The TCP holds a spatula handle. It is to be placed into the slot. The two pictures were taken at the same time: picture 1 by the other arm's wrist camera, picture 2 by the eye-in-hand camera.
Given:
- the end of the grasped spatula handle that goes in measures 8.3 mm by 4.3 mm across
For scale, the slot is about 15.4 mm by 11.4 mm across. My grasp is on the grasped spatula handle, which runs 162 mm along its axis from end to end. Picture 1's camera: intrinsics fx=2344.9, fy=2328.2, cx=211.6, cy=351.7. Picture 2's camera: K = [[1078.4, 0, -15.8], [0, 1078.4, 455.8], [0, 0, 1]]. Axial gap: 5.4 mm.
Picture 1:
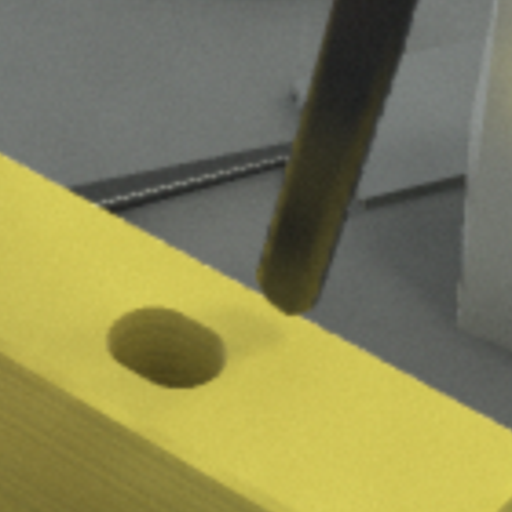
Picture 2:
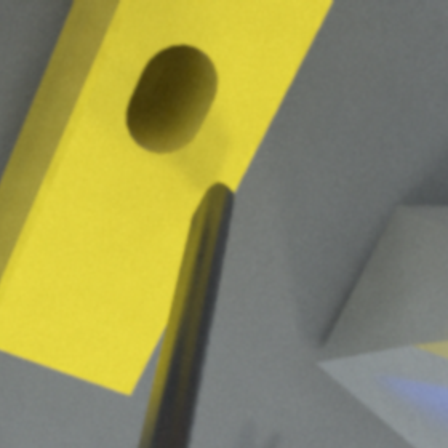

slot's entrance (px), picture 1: (166, 347)
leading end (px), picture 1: (282, 300)
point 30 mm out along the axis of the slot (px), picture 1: (165, 156)
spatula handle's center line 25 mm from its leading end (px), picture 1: (314, 200)
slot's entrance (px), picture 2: (171, 100)
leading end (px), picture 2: (215, 197)
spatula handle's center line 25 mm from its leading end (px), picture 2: (196, 287)
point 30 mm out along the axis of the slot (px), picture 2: (221, 152)
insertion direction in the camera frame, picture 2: [-0.04, -0.49, 0.87]
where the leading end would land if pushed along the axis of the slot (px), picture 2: (206, 186)
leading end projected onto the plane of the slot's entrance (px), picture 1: (281, 332)

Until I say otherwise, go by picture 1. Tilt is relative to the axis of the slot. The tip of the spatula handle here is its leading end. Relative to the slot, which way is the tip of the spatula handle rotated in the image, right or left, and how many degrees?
Left, 6 degrees

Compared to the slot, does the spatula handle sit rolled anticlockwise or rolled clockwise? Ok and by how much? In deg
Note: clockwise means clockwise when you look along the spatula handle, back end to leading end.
anticlockwise, 2°

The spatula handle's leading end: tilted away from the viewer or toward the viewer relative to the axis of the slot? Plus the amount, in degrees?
away, 20°

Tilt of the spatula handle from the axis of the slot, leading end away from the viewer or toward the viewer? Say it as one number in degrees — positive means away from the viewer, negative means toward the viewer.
20

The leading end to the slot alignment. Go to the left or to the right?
left

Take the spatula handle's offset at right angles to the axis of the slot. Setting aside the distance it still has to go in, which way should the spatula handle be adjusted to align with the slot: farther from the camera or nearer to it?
Nearer

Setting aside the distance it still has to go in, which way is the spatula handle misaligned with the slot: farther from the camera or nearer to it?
Farther
